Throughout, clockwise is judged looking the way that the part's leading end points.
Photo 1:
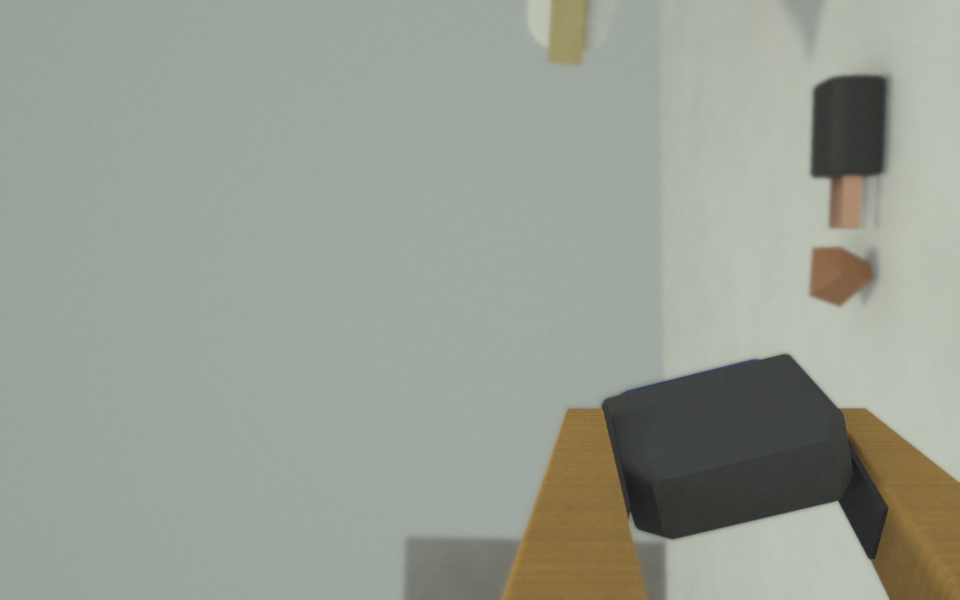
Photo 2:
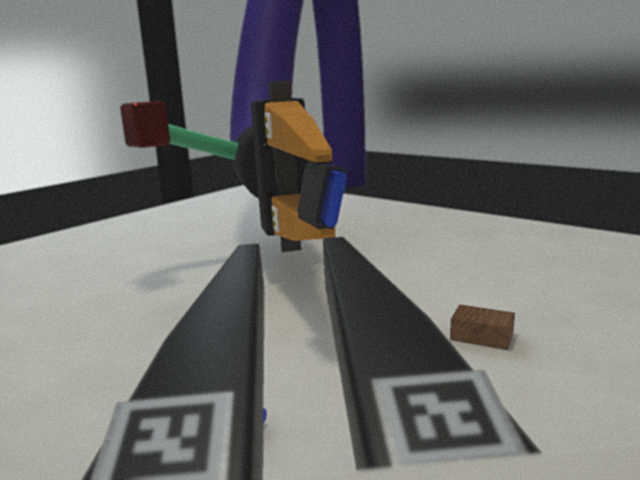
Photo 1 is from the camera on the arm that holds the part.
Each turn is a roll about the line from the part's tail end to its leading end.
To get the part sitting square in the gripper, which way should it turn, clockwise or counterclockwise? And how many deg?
15° clockwise
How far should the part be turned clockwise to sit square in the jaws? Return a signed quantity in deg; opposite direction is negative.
15
